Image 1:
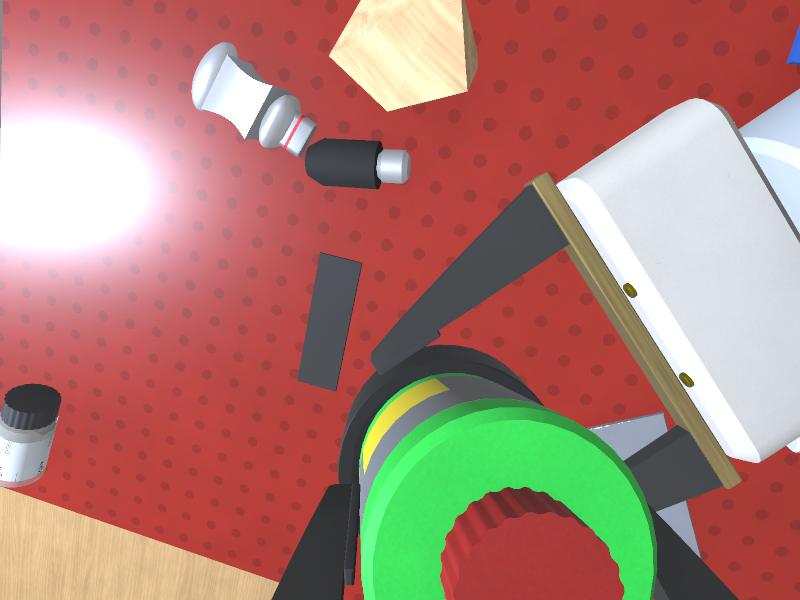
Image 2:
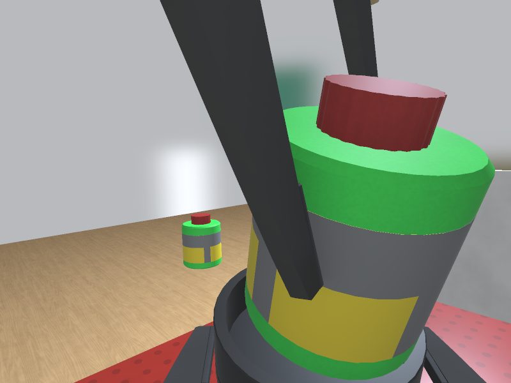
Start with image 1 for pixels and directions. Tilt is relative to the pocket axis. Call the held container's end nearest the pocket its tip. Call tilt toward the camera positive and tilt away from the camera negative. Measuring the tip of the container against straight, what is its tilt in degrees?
-7°
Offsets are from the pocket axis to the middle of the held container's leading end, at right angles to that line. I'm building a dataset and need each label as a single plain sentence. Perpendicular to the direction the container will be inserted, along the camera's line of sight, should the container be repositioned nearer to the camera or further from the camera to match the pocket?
It should be repositioned further from the camera.
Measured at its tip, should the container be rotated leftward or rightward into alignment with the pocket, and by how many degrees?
Rightward, 6°
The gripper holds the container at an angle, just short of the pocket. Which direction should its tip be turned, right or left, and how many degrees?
Right, 6 degrees
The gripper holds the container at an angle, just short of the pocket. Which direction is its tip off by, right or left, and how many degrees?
Left, 6 degrees
